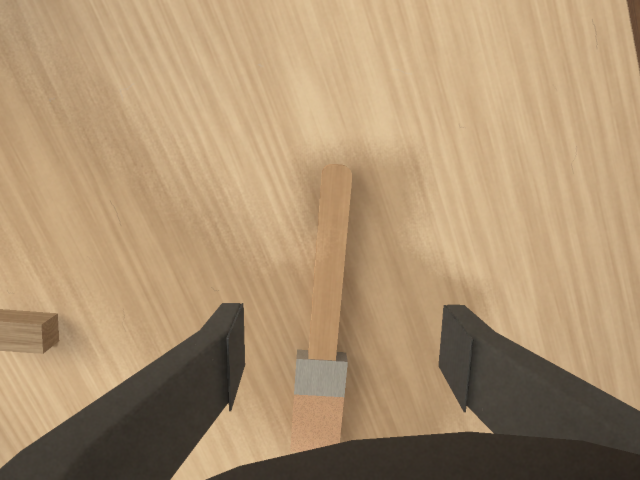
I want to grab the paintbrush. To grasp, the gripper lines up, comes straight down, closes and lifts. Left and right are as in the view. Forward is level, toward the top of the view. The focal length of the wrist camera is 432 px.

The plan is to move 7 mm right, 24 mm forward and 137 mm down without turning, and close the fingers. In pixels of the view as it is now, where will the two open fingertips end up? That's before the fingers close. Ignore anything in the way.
(289, 198) and (390, 200)

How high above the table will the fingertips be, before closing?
7 mm

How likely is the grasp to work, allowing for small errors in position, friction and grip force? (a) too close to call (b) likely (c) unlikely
b
